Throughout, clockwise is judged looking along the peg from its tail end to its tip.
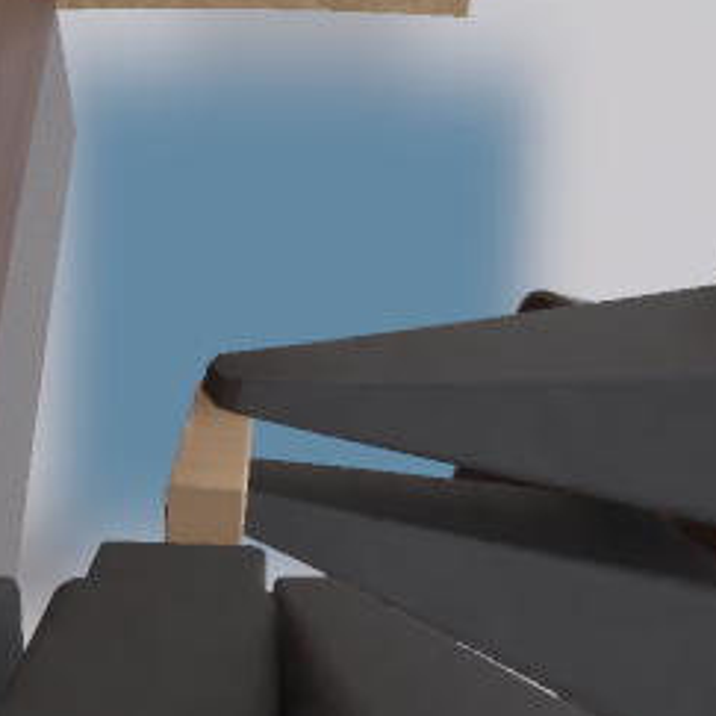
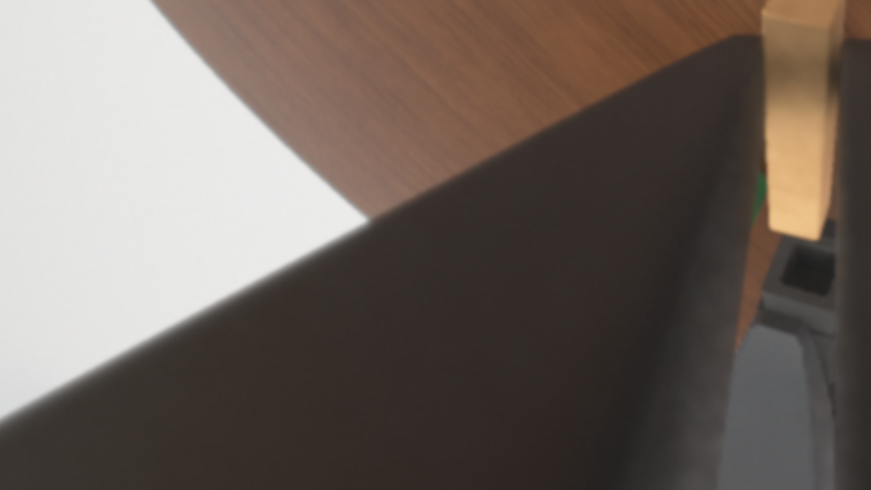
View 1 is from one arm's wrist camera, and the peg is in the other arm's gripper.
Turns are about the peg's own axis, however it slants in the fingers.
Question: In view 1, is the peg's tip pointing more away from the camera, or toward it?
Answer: toward

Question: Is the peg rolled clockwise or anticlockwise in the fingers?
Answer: clockwise

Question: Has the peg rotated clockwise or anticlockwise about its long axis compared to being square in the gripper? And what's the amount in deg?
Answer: 13° clockwise
